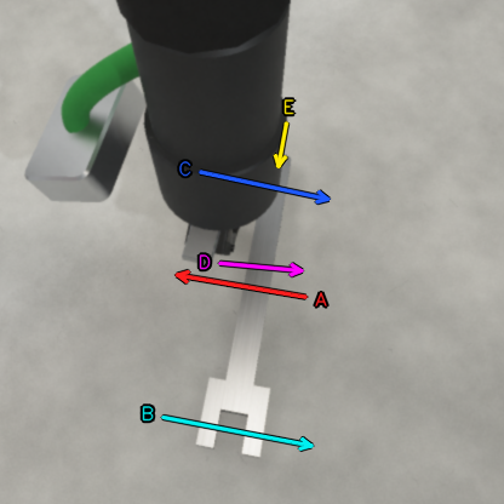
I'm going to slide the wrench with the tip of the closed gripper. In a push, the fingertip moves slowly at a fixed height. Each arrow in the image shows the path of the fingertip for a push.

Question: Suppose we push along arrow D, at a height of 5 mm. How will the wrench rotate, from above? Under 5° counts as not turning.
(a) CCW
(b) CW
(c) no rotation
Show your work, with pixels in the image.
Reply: The push goes from (220, 263) to (301, 270).
In the image, it goes mostly right.
The center of mass is at (254, 302).
The push's line passes above the center of mass.
Pushing right, above the center of mass, turns it clockwise.
Answer: b
